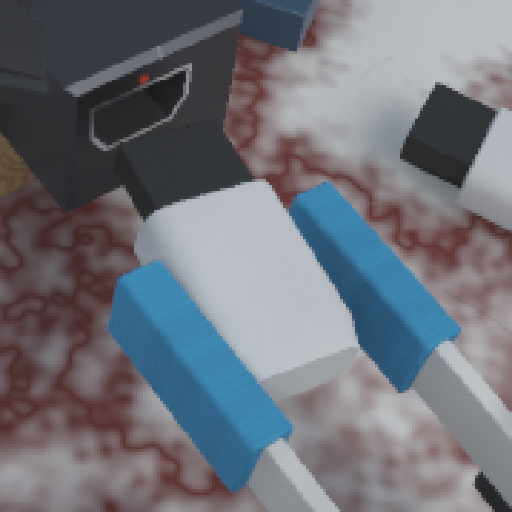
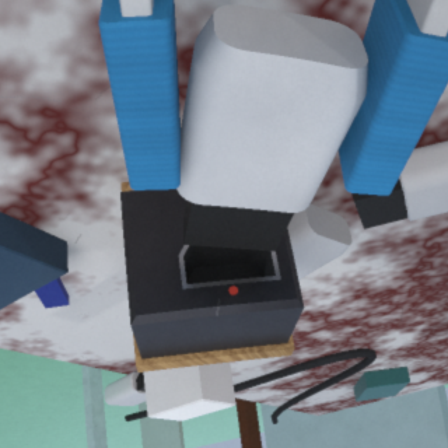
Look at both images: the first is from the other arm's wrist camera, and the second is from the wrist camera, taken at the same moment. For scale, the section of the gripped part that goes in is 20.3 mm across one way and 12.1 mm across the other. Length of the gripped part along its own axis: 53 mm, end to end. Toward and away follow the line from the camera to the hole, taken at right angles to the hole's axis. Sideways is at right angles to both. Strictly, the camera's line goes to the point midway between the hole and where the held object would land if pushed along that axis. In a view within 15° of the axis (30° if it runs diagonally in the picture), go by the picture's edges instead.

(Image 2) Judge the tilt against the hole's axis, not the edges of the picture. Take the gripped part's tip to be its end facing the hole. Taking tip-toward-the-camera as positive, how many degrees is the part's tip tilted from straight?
5 degrees
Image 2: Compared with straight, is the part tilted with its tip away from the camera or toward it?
It's tilted with its tip toward the camera.
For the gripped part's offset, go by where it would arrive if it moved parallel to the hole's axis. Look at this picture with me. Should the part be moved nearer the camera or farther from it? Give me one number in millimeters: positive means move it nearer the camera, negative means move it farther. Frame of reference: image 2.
+3 mm
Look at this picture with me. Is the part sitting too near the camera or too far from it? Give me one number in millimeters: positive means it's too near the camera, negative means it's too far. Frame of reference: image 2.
-3 mm
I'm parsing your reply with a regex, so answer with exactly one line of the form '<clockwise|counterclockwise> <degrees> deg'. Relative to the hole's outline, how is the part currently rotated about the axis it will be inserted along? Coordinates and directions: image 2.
clockwise 6 deg
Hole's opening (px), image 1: (140, 110)
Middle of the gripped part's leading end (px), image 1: (161, 150)
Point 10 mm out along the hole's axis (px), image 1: (170, 145)
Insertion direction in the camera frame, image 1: [-0.54, -0.74, 0.40]
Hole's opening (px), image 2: (227, 256)
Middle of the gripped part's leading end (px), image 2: (228, 226)
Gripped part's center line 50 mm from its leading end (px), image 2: (287, 46)
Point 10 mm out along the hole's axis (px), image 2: (230, 234)
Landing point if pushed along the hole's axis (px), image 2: (227, 243)
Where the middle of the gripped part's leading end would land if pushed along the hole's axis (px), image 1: (137, 123)
